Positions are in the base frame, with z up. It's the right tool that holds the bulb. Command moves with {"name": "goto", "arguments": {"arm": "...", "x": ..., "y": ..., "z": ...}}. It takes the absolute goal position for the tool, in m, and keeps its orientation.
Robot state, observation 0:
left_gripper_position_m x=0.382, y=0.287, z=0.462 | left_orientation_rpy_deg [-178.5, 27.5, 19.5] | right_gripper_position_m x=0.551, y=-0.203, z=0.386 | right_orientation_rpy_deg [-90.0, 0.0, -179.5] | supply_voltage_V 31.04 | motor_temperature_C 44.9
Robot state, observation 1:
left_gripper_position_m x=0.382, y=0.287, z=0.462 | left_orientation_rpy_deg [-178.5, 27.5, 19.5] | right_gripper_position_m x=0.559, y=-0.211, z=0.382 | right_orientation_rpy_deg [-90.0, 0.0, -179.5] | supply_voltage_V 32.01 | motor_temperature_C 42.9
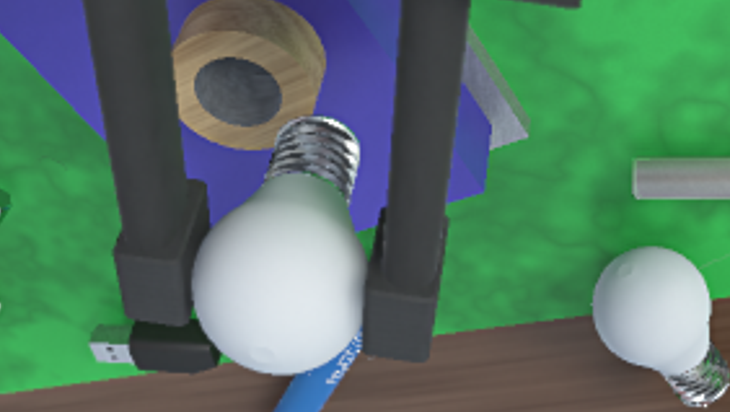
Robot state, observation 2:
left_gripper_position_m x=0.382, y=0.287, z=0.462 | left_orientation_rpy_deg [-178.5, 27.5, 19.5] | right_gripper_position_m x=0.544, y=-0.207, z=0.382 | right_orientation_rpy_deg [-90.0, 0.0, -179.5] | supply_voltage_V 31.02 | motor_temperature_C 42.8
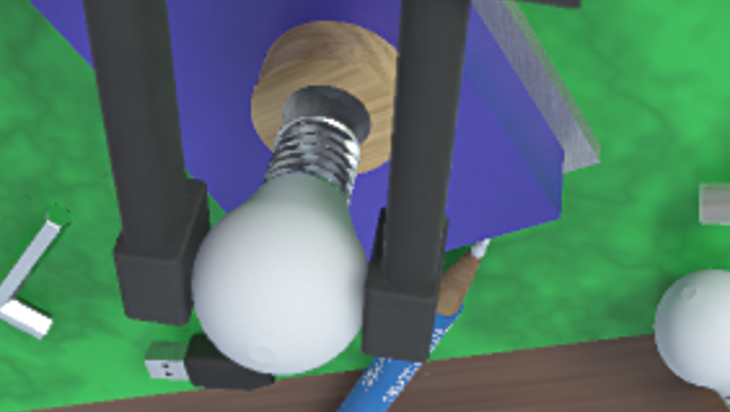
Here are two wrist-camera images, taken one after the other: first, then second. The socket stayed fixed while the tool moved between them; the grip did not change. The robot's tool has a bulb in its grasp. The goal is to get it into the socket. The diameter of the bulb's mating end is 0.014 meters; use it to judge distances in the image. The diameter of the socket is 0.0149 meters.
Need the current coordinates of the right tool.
x=0.544, y=-0.207, z=0.382

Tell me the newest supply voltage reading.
31.02 V
